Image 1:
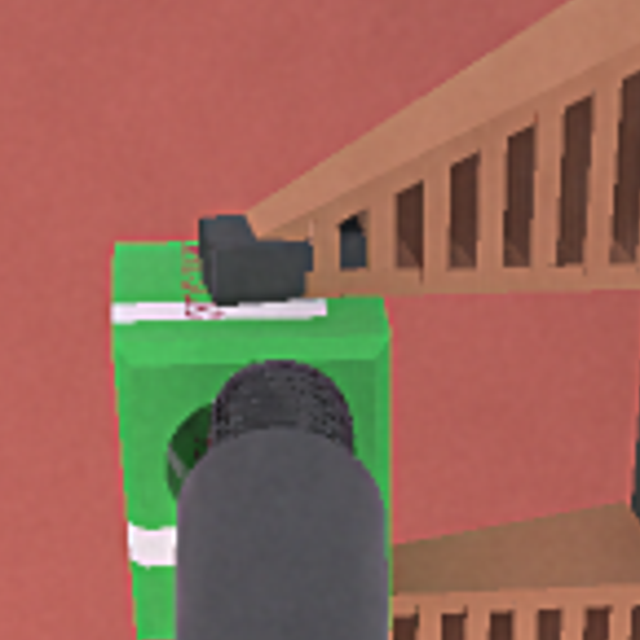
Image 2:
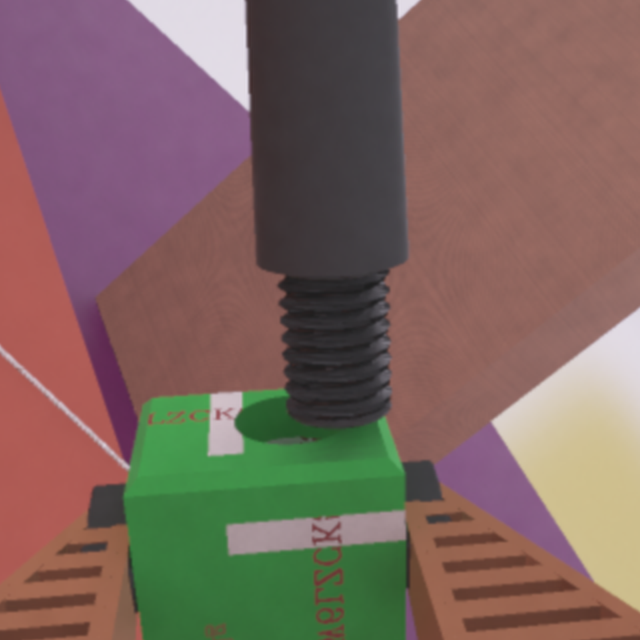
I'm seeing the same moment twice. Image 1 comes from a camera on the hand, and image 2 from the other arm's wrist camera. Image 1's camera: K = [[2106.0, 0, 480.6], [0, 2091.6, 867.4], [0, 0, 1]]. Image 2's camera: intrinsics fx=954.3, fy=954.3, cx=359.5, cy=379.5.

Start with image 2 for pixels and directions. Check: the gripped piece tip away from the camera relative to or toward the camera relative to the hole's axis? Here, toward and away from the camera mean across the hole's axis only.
toward
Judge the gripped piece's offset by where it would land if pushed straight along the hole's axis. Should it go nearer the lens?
No
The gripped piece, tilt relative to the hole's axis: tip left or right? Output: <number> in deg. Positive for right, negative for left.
1
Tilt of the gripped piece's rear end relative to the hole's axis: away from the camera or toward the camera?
away
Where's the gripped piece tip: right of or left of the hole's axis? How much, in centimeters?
0.71 cm right
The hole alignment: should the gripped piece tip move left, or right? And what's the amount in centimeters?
0.71 cm left
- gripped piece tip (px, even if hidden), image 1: (281, 422)
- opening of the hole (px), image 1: (243, 467)
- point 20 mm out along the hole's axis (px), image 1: (250, 555)
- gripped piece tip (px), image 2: (339, 409)
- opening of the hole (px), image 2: (291, 418)
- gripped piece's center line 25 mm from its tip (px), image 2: (331, 241)
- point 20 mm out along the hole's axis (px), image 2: (284, 292)
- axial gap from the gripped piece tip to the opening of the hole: 0.29 cm
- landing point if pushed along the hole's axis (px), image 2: (339, 427)
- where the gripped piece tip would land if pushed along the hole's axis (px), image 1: (279, 410)
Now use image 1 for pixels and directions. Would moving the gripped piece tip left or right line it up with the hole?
left
